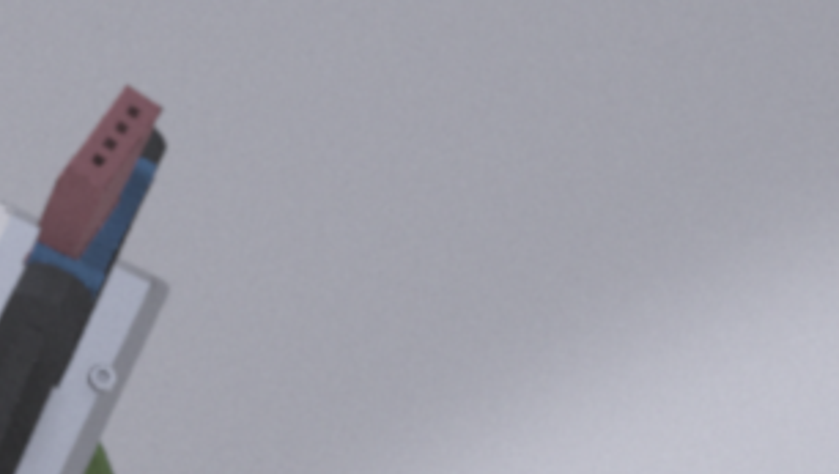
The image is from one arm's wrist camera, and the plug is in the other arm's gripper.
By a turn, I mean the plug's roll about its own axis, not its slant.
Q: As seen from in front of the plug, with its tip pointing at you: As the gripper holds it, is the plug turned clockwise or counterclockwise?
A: Clockwise
